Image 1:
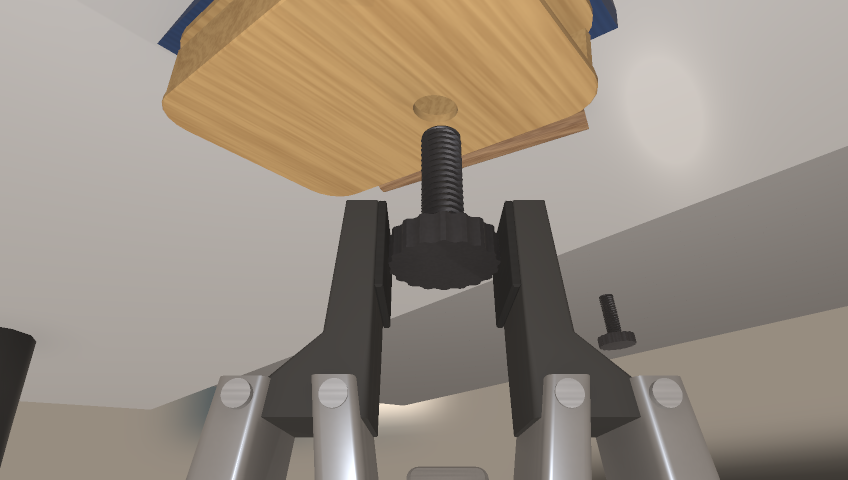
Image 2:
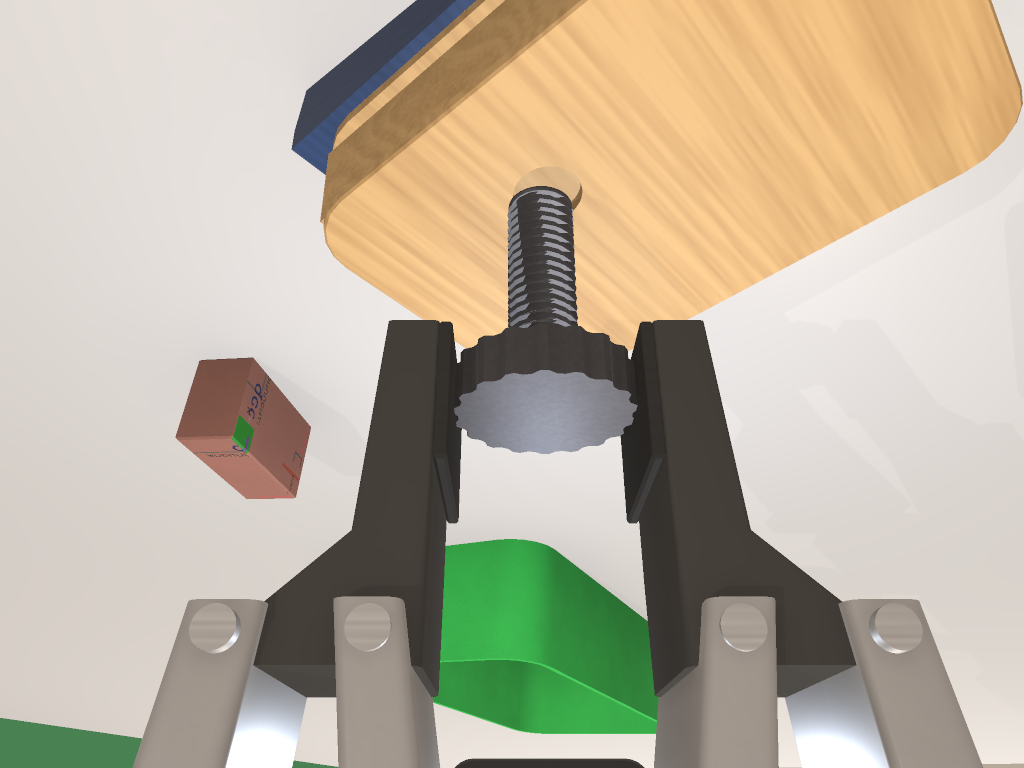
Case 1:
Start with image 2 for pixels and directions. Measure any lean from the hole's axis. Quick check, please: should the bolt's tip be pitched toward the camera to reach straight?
No
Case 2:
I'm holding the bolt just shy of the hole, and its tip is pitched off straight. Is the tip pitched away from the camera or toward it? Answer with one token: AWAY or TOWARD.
TOWARD
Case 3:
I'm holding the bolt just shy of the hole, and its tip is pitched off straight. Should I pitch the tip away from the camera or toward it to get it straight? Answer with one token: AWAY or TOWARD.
AWAY
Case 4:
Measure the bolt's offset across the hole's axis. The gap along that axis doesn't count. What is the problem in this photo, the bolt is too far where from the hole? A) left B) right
A
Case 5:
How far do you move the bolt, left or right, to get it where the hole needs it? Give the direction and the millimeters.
1.4 mm right
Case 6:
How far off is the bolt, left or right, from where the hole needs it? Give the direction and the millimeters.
1.4 mm left
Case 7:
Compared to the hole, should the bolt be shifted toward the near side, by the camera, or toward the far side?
Toward the far side, 3.1 mm.
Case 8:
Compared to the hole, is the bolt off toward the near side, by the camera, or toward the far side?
Toward the near side, 3.1 mm.
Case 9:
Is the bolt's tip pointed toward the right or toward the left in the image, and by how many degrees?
Toward the right, 5°
